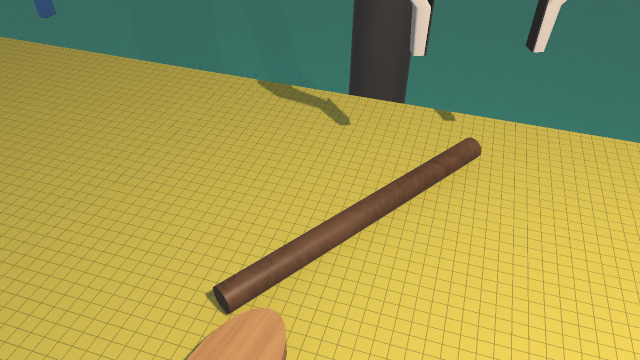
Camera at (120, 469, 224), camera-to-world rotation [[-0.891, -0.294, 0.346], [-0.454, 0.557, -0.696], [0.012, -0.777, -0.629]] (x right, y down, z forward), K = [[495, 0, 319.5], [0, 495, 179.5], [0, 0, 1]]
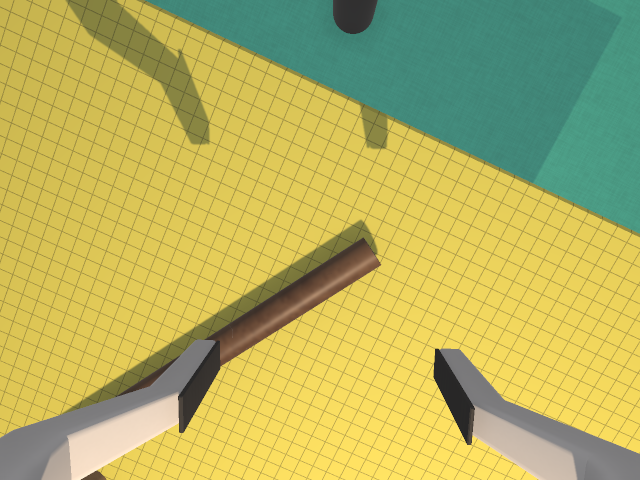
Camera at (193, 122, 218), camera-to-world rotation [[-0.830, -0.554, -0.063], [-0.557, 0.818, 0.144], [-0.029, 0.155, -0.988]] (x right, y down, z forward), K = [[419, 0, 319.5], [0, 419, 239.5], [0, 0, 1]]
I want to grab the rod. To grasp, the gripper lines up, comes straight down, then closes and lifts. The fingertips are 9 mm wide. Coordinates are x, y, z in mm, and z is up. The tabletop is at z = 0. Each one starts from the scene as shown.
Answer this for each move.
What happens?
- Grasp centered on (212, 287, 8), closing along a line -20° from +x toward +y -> It's held firmly, and lifts cleanly.
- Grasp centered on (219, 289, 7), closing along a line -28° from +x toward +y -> It's held firmly, and lifts cleanly.
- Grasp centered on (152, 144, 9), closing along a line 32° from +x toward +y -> It slips out as the fingers close.
